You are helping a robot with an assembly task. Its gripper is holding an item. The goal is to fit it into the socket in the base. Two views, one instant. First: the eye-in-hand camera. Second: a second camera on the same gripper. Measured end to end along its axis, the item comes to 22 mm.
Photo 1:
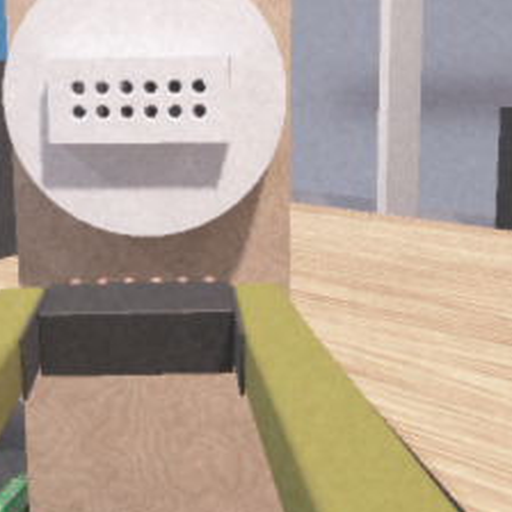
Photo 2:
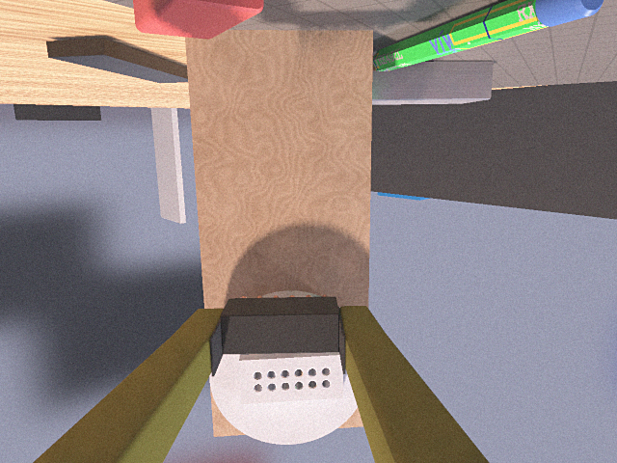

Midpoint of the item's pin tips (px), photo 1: [143, 295]
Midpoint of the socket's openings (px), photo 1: [138, 100]
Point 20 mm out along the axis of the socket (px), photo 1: [123, 105]
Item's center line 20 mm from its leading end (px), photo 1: [137, 339]
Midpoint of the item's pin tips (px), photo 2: [284, 306]
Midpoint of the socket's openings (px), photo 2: [292, 379]
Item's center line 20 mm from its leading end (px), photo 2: [280, 331]
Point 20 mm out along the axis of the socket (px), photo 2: [294, 413]
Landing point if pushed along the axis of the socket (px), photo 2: [282, 287]
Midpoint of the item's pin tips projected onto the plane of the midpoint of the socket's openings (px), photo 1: [153, 269]
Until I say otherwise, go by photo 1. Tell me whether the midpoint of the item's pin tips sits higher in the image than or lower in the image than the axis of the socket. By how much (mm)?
Lower, 37 mm
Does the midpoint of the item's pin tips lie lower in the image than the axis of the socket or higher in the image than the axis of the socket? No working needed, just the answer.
Lower
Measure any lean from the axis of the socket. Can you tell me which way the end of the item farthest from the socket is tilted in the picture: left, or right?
Right
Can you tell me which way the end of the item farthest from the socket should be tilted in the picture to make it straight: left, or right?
Left
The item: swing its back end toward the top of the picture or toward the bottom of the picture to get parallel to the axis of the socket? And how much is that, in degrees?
Up, 3 degrees
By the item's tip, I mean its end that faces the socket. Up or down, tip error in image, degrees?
Up 3°
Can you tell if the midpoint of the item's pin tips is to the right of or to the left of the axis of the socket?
Right
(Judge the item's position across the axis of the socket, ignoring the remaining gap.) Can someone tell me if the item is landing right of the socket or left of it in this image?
It's landing right of it.
